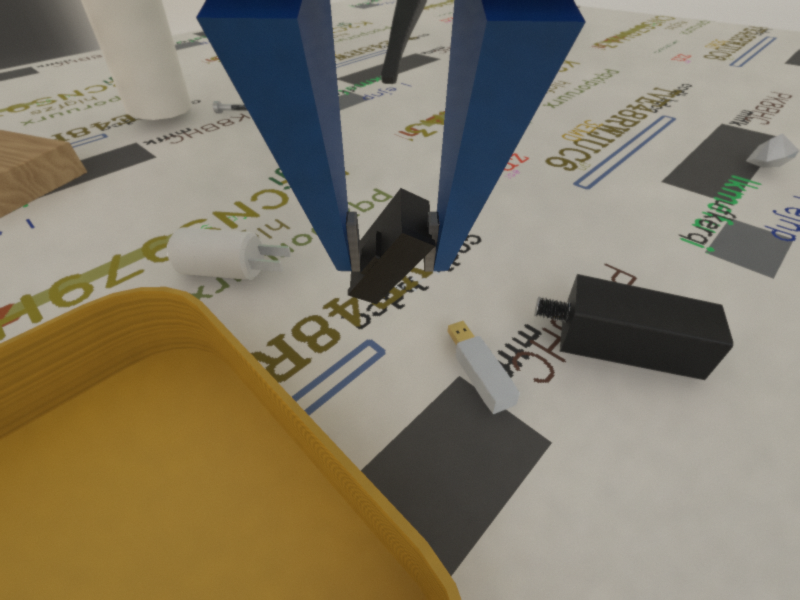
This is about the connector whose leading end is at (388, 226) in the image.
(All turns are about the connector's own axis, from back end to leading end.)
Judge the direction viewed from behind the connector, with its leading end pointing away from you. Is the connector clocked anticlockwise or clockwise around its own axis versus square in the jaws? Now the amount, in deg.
30° clockwise

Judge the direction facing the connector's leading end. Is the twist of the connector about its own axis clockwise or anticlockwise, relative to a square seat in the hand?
Anticlockwise

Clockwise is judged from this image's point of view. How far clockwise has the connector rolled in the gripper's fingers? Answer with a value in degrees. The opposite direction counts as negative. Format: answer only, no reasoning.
30

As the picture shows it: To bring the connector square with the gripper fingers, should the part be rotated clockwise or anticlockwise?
Anticlockwise

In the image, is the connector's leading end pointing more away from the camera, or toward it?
Away
